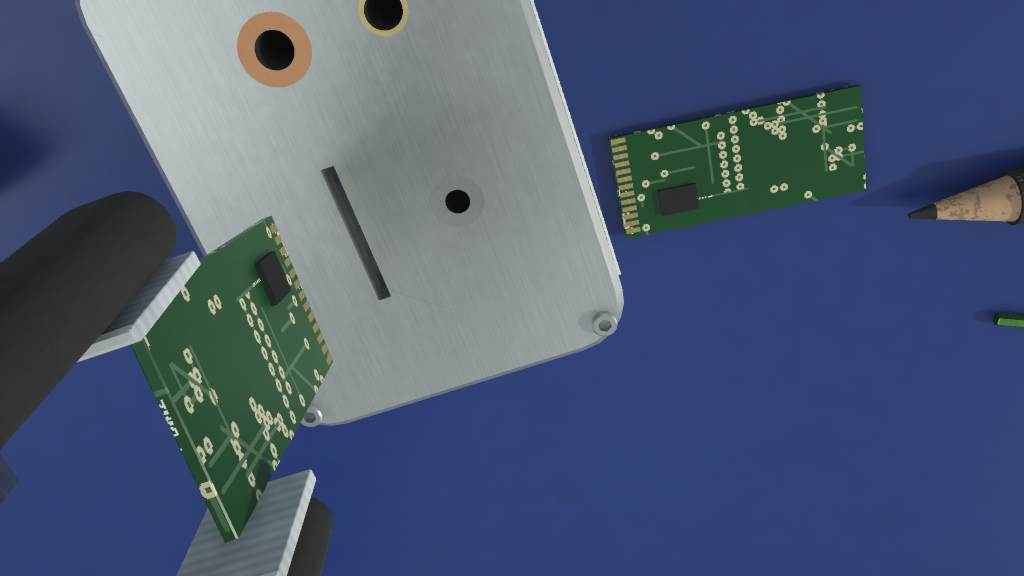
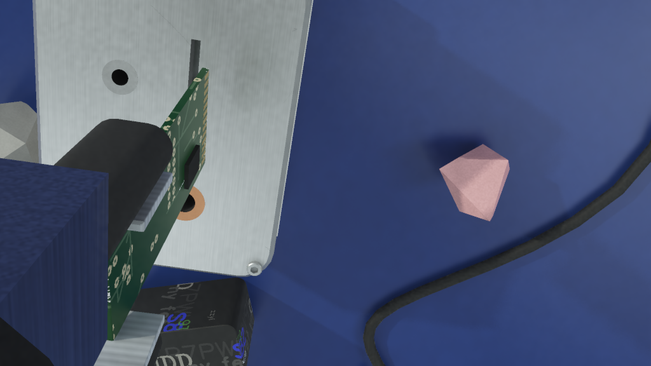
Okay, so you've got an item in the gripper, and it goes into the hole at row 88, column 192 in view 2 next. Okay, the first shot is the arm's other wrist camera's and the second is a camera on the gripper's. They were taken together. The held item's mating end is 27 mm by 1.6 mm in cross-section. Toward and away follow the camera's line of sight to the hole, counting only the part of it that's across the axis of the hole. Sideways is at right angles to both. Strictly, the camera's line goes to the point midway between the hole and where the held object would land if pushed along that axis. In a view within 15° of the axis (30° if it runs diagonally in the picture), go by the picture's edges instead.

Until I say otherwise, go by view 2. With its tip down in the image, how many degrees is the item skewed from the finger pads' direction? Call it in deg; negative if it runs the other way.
-10
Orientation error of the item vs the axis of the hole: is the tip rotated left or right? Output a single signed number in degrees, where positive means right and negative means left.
6
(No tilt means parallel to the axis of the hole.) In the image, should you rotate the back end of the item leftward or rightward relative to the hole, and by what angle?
Rightward, 6°
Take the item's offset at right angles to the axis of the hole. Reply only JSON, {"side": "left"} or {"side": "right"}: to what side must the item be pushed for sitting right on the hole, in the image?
{"side": "left"}
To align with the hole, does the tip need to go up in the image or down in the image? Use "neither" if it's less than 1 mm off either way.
up
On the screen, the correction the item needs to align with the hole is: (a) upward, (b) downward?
(a) upward
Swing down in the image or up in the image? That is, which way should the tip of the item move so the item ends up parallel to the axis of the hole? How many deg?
down, 9°
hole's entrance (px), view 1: [356, 235]
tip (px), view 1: [298, 291]
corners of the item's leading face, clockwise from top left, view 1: [262, 218], [271, 215], [333, 361], [324, 364]
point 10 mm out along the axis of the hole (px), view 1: [349, 255]
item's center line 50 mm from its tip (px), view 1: [211, 391]
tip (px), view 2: [204, 117]
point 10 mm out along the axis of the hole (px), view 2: [184, 98]
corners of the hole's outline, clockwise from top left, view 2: [191, 39], [200, 40], [193, 135], [184, 134]
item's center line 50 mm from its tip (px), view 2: [130, 242]
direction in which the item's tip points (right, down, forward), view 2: [0.09, -0.55, 0.83]
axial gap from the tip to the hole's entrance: 21 mm
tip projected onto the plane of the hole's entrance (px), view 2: [217, 94]
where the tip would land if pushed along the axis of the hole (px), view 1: [320, 245]
